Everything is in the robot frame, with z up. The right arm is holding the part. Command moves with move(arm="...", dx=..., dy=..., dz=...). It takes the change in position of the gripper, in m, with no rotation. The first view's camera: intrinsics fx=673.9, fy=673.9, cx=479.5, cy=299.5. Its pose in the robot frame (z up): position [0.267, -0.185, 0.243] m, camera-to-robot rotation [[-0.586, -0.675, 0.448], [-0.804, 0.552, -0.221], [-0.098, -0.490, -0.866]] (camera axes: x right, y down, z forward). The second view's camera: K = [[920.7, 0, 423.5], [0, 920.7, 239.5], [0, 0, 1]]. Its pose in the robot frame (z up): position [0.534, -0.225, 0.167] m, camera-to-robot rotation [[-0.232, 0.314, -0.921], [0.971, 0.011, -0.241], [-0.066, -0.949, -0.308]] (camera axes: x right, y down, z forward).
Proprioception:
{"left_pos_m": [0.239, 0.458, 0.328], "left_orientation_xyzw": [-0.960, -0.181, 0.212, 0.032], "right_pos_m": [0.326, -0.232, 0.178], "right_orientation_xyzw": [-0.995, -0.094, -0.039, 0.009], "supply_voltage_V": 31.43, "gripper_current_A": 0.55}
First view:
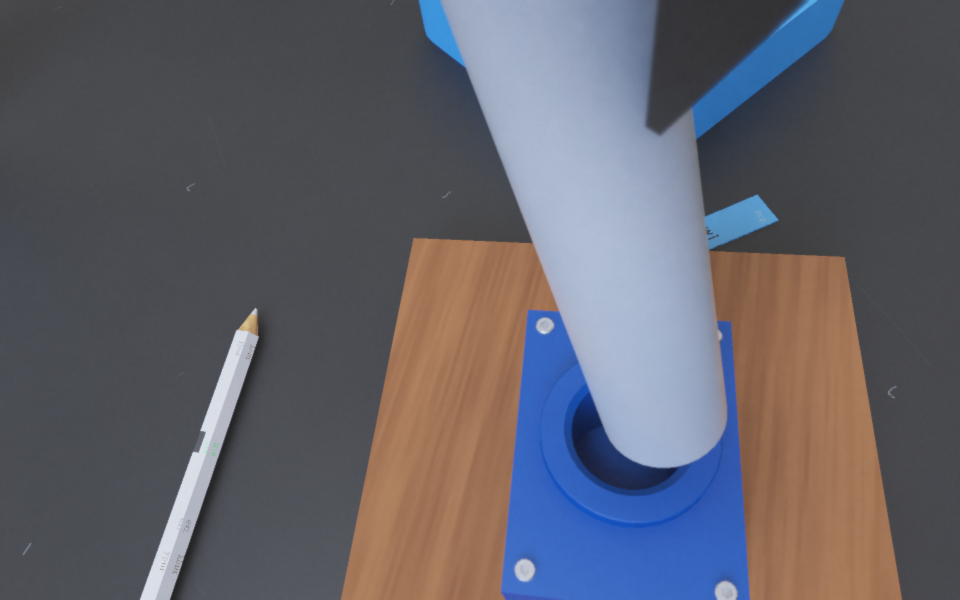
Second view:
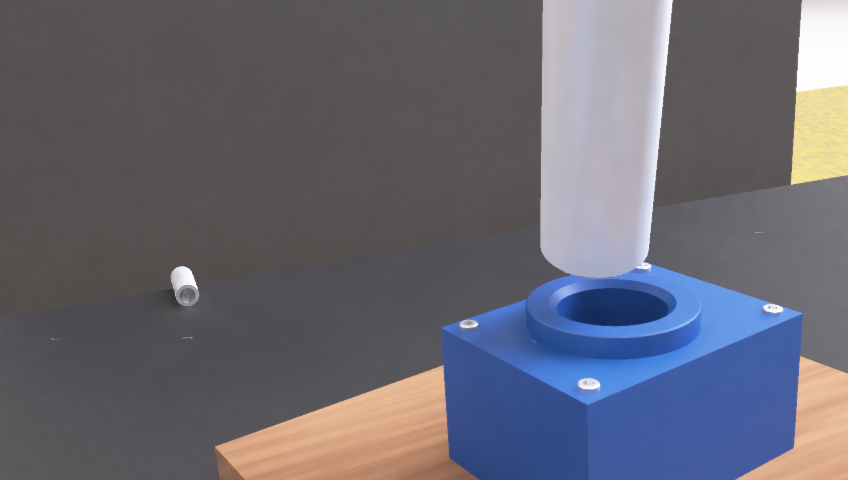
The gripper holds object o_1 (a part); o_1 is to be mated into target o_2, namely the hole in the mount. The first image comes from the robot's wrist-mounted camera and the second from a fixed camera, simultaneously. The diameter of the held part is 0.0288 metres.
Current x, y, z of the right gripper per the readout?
[0.326, -0.232, 0.178]
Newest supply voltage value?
31.43 V
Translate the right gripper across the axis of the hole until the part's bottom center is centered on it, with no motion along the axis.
move(arm="right", dx=0.005, dy=0.005, dz=0.000)
